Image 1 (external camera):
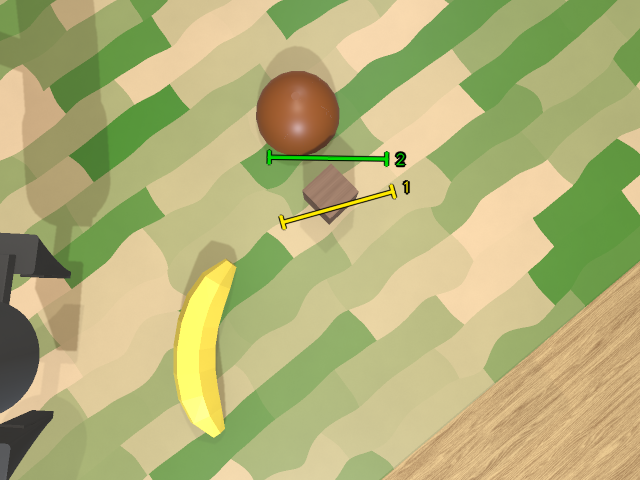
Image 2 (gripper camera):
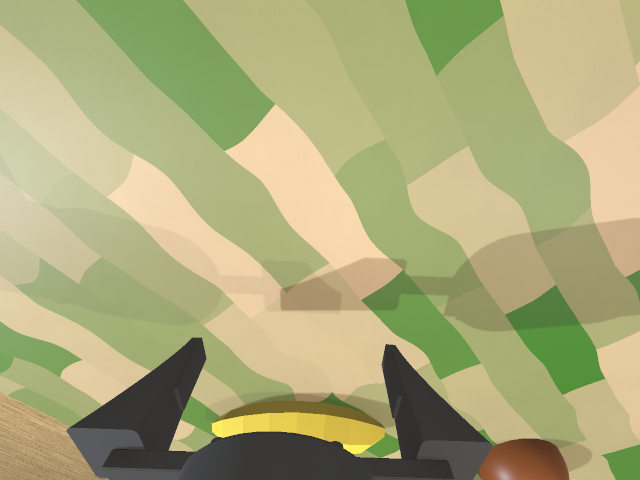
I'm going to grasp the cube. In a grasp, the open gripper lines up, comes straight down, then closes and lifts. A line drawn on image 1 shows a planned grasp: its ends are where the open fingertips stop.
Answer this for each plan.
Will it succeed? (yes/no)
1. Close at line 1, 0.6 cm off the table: yes
